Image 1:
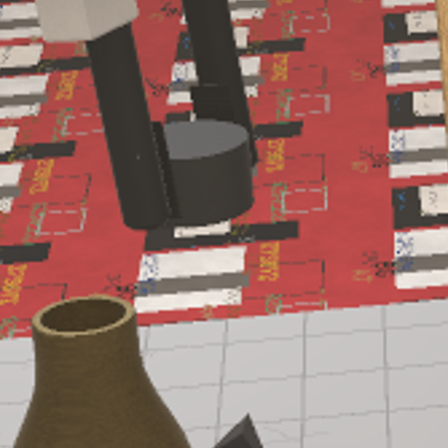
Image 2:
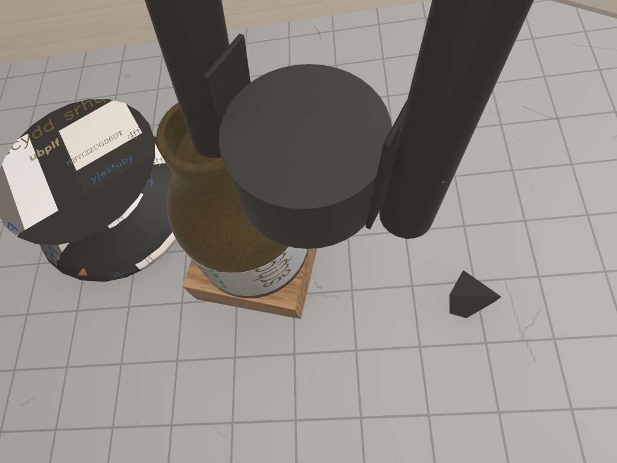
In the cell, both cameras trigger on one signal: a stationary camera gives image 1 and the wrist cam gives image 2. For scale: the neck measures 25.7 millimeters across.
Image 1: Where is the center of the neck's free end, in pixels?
(83, 315)
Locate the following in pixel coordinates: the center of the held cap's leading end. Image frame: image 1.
(194, 207)
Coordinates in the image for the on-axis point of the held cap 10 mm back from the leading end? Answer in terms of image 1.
(190, 170)
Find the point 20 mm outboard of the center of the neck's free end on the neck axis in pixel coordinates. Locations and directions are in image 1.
(74, 239)
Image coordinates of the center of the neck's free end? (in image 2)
(202, 130)
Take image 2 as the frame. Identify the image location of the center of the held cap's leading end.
(309, 182)
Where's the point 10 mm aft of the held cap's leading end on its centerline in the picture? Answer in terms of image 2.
(307, 156)
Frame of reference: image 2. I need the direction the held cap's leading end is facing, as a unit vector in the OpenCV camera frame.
[0.05, 0.40, 0.92]
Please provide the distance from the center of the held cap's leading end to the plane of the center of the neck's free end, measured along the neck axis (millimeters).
15.7 mm
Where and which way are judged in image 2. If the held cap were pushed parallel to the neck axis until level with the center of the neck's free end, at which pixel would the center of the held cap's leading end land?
(313, 213)
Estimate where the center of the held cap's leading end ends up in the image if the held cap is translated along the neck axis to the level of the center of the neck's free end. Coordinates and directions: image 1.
(199, 264)
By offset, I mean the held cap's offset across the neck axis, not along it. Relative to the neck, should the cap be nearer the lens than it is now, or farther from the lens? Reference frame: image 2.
Farther
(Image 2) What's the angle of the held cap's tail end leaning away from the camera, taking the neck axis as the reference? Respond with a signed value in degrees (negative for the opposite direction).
0
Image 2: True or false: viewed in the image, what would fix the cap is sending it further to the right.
False
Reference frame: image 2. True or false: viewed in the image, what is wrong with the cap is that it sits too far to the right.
True
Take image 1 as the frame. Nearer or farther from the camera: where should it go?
nearer
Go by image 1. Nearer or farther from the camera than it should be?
farther
